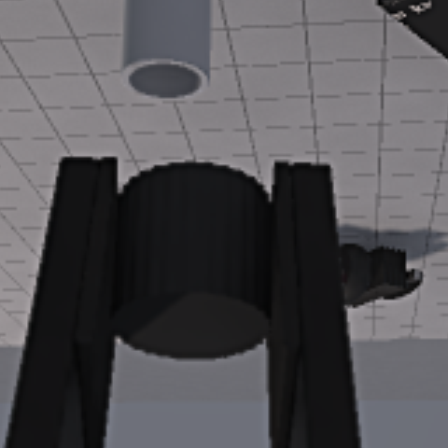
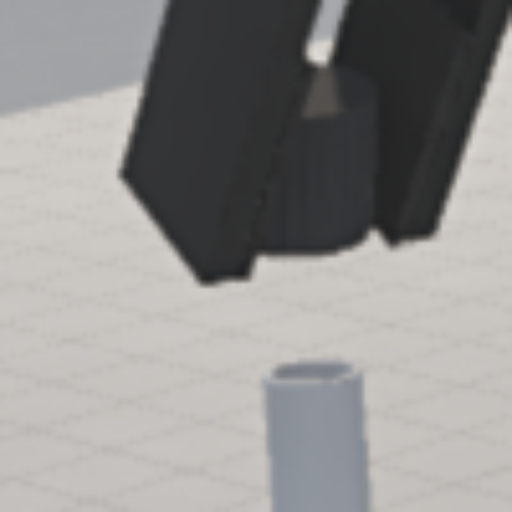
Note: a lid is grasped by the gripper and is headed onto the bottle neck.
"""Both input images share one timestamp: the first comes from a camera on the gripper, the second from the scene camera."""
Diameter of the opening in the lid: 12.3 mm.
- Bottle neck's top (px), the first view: [165, 81]
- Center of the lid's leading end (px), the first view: [194, 203]
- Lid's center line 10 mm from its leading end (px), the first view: [192, 285]
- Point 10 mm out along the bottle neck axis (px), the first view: [163, 161]
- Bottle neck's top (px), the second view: [311, 371]
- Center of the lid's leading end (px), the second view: [289, 227]
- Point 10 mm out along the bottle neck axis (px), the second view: [305, 276]
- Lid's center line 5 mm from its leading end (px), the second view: [290, 181]
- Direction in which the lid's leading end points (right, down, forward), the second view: [-0.03, 0.93, 0.35]
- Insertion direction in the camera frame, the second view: [0.07, 0.97, 0.21]
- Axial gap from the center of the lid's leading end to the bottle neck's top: 16.4 mm
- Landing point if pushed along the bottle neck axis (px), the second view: [300, 384]
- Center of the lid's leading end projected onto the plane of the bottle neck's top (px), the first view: [197, 67]
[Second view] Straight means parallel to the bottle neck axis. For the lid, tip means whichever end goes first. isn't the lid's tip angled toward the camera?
no
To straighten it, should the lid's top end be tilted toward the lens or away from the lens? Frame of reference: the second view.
Away from the lens, 8 degrees.
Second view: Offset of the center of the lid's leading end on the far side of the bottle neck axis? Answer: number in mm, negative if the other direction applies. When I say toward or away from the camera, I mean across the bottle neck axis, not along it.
-4.9
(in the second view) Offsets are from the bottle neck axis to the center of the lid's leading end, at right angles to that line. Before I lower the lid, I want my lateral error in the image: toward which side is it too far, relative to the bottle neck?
The left.
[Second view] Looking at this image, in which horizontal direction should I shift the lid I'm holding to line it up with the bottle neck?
To the right.
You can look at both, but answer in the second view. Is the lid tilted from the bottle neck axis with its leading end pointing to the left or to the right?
Left
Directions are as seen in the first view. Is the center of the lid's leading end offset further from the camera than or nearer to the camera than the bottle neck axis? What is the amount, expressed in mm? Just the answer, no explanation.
3.6 mm nearer
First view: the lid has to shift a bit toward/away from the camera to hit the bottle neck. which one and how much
away, 3.6 mm
